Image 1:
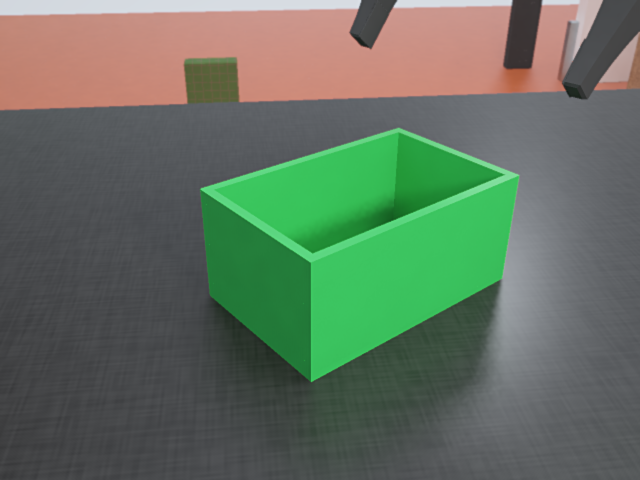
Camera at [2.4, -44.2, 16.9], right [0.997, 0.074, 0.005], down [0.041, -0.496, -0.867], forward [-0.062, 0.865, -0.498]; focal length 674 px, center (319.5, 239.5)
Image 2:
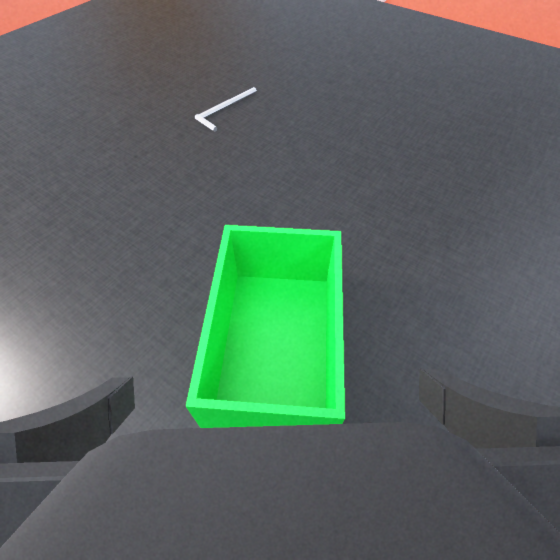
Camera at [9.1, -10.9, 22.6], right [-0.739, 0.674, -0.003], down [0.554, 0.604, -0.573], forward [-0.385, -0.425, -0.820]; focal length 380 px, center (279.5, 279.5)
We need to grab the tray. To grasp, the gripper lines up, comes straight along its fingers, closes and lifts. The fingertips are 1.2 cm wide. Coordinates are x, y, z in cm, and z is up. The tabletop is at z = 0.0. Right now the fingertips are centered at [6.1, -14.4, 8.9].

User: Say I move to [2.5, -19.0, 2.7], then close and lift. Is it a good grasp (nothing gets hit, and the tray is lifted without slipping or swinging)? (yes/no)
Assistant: yes

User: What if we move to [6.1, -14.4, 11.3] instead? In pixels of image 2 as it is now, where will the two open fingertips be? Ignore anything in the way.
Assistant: [109, 368] and [440, 359]

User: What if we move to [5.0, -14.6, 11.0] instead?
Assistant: [139, 346] and [452, 338]

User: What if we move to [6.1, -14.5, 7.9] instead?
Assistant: [142, 401] and [410, 393]

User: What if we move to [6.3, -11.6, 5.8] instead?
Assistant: [190, 475] and [449, 467]
